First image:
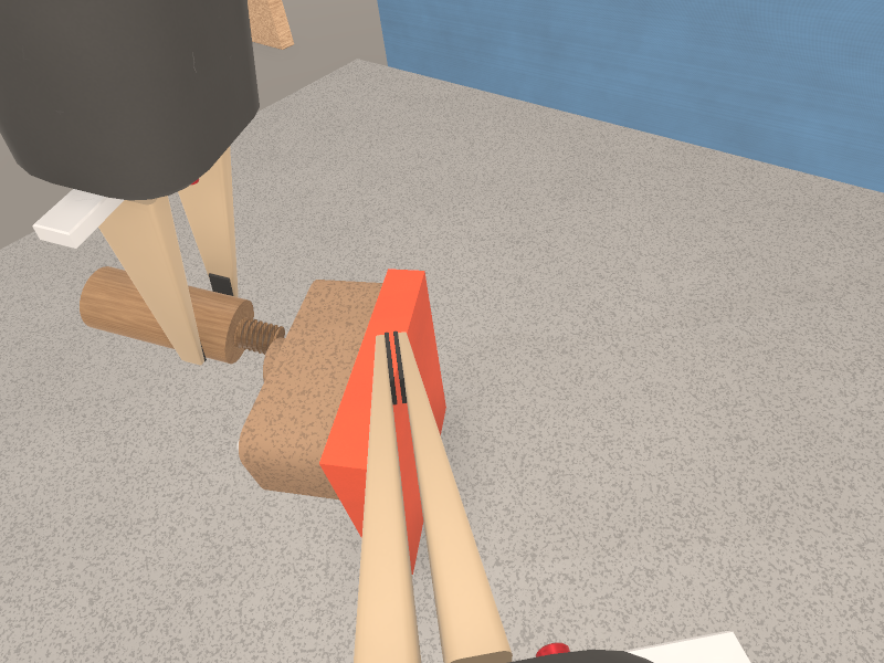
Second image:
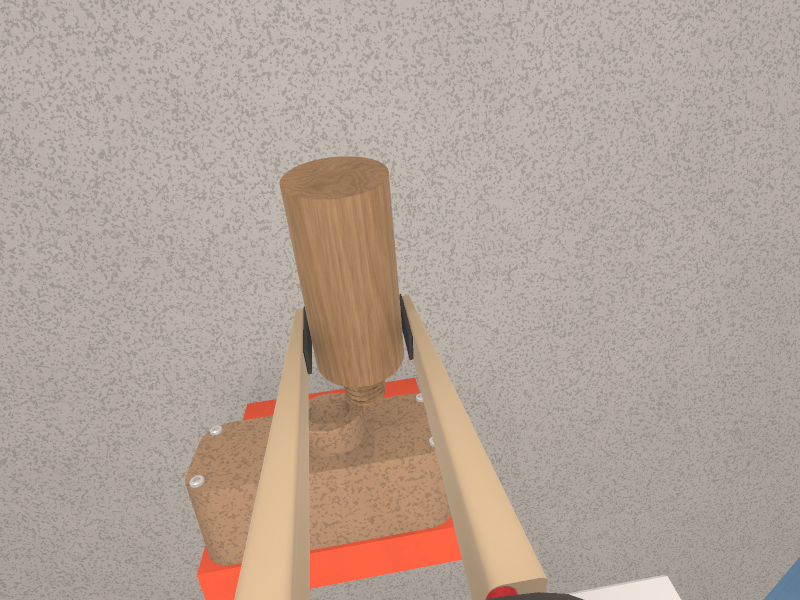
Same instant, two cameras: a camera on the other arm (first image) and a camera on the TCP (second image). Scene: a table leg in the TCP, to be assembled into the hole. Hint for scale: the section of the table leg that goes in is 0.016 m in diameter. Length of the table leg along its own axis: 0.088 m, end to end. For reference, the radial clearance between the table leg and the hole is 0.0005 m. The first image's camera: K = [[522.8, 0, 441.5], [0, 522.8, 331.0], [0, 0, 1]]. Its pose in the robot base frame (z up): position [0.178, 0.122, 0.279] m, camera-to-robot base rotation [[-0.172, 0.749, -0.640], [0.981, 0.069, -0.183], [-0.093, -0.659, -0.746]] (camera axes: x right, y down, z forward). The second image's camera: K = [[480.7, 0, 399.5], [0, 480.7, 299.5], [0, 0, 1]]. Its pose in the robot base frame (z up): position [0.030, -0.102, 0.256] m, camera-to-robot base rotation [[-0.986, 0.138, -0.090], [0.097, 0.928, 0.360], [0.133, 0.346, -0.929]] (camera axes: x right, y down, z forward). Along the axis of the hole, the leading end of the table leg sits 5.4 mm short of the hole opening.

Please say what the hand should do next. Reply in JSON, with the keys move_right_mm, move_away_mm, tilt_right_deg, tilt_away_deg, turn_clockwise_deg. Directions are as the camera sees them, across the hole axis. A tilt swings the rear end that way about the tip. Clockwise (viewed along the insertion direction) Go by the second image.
{"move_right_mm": -15.4, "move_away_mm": -0.2, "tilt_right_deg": 1, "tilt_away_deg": 16, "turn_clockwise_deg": 0}
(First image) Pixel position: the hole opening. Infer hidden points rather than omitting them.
[277, 366]
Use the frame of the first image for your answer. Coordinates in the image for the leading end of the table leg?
[279, 341]
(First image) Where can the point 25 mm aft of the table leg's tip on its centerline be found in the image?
[229, 329]
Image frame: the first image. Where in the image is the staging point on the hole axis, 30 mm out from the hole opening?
[219, 361]
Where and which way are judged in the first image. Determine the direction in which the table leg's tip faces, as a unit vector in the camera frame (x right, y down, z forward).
[0.97, 0.25, 0.02]
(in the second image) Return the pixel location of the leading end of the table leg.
[365, 391]
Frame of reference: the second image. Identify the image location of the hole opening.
[328, 410]
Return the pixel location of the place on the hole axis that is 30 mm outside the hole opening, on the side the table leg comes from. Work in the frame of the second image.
[316, 342]
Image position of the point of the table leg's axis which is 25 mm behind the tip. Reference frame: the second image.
[358, 343]
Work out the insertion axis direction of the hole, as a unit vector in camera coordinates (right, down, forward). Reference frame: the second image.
[0.10, 0.93, 0.36]
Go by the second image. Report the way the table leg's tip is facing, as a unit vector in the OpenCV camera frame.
[0.06, 0.80, 0.60]
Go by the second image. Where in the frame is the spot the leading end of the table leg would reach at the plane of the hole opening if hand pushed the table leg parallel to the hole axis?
[367, 403]
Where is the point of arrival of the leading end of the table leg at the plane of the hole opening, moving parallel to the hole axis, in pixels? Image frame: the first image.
[289, 342]
